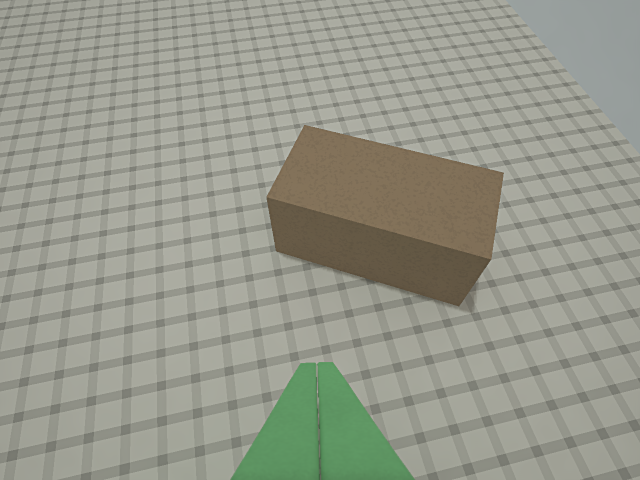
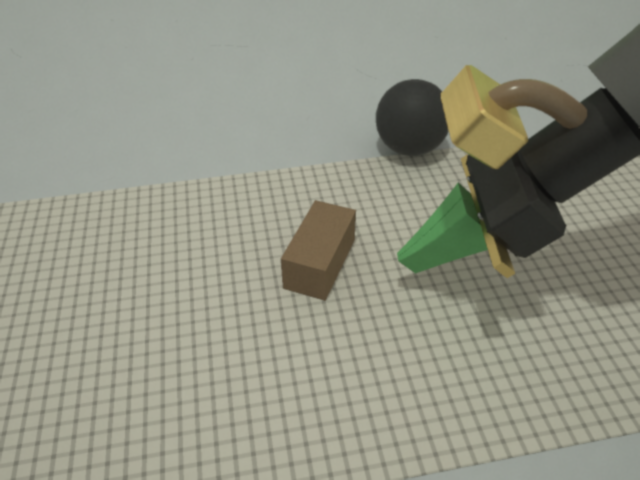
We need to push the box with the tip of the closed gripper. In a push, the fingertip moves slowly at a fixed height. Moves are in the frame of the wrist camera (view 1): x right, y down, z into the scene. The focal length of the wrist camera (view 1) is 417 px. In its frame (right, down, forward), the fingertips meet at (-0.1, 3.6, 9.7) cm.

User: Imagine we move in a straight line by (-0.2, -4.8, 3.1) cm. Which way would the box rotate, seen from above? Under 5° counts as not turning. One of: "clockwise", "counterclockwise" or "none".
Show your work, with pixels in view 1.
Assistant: The push goes from (317, 396) to (313, 201).
In view 1, it goes mostly up.
The center of mass is at (381, 214). Projected to the push's height, it's at (383, 201).
The push's line passes left of the center of mass.
Pushing up, left of the center of mass, turns it clockwise.
Answer: clockwise
